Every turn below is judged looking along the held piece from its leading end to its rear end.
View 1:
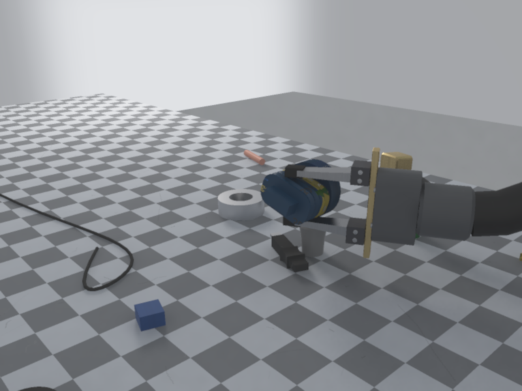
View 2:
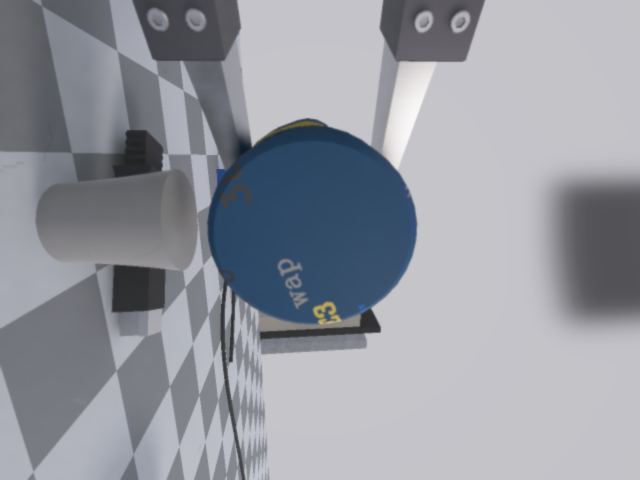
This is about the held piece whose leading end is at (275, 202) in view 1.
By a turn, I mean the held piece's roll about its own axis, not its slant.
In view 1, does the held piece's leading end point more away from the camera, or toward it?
Toward

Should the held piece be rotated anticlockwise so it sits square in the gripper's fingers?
Yes

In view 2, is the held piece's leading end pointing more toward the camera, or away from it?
Away
